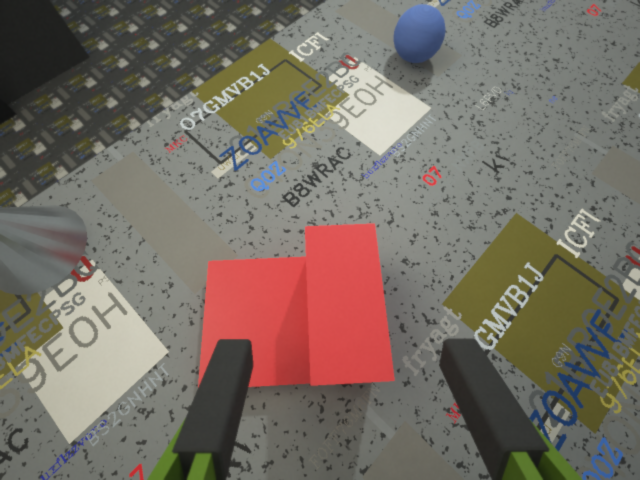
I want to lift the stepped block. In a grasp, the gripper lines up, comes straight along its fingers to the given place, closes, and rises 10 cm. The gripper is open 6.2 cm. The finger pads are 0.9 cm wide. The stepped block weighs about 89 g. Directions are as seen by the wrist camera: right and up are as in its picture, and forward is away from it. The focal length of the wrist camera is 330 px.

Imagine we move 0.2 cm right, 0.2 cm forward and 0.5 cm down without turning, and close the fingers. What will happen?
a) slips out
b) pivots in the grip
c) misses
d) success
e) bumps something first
d

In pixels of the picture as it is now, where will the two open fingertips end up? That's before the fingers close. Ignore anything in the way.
(261, 367) and (446, 367)

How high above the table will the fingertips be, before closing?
4.4 cm
